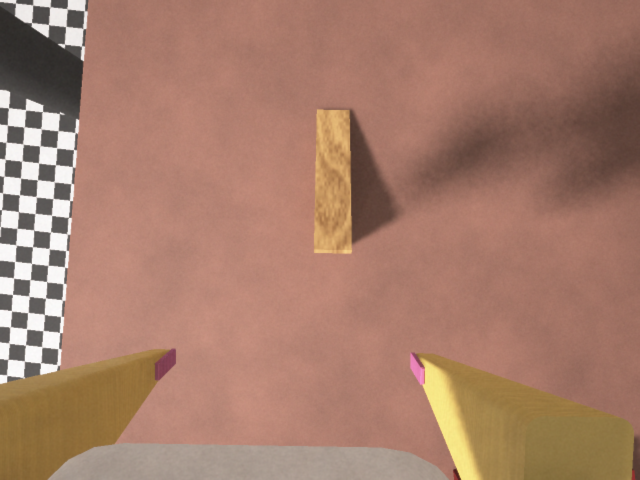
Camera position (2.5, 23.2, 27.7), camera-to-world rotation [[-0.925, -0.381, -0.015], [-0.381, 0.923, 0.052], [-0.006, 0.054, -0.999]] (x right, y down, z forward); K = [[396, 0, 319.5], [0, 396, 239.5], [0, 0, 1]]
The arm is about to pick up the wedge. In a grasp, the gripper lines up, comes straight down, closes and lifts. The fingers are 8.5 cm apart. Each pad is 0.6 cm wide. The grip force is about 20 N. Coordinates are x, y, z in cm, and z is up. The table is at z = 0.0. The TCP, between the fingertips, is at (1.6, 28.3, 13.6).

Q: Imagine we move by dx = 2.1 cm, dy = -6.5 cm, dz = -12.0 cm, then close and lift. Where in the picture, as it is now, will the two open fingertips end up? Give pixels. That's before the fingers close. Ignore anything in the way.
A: (249, 190) and (379, 192)

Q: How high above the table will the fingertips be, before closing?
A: 1.6 cm

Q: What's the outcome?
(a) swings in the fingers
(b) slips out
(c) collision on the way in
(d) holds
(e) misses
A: d
